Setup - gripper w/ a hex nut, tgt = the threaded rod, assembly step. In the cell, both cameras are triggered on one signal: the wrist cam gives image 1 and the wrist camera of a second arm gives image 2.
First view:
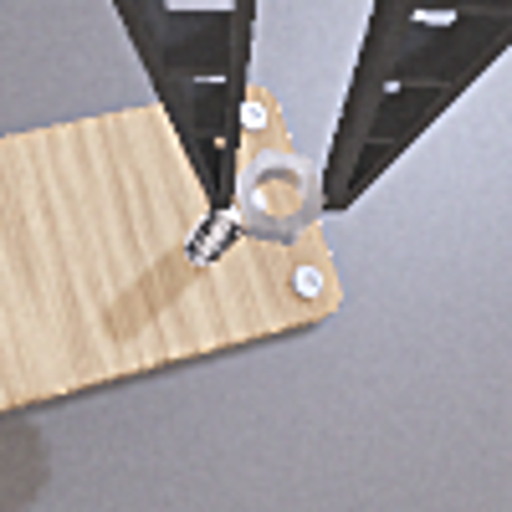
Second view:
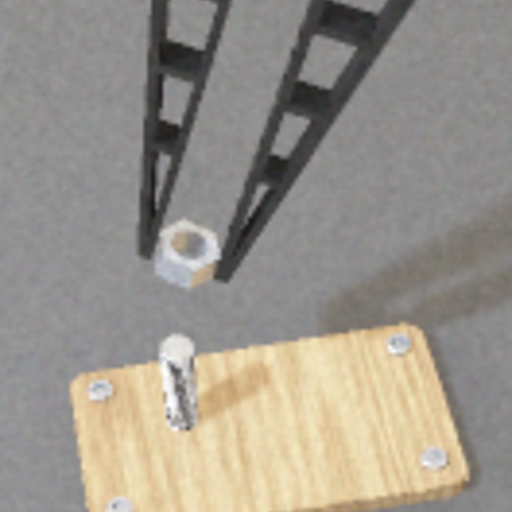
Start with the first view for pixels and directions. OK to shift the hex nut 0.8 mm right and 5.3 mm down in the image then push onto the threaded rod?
Not yet. That move goes the wrong way. Swing the hex nut's rear end 15 degrees right, pivoting on its bottom. Move the hex nut 0.8 mm right and 5.3 mm up in the image. Then guide it straight on.
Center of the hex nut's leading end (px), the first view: (276, 204)
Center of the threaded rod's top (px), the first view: (244, 203)
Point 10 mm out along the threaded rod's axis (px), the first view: (269, 178)
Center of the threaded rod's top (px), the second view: (176, 347)
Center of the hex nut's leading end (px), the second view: (182, 264)
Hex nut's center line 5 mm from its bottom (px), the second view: (189, 245)
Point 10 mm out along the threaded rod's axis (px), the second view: (173, 308)
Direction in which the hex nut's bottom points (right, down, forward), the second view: [-0.23, 0.57, 0.79]
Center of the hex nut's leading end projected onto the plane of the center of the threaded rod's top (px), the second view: (187, 324)
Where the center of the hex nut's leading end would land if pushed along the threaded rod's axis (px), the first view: (238, 241)
